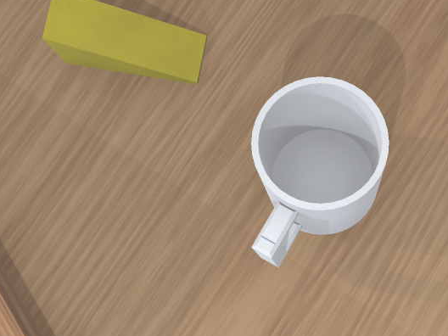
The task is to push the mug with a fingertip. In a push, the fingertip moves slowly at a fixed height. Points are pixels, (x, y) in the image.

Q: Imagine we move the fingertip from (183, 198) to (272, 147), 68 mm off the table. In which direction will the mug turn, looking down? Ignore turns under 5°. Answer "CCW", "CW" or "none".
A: CW
